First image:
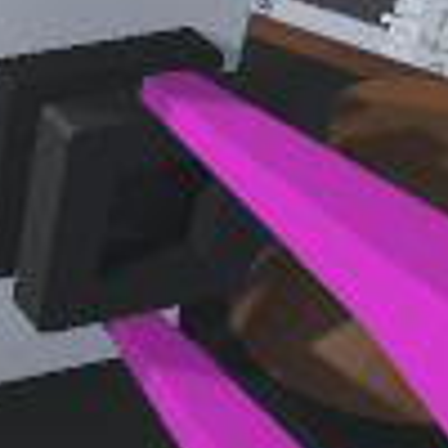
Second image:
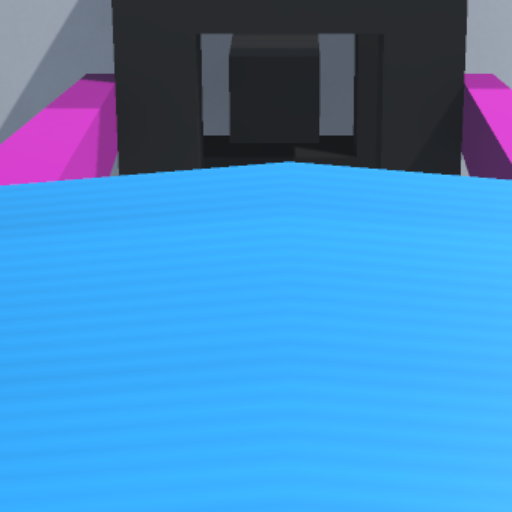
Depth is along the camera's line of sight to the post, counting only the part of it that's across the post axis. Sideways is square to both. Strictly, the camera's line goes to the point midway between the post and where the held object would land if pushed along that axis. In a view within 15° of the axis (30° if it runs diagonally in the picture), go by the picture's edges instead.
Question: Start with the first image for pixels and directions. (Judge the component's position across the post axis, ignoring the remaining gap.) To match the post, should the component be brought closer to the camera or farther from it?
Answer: Farther

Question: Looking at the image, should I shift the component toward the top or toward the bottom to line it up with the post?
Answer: Shift it toward the bottom of the image.
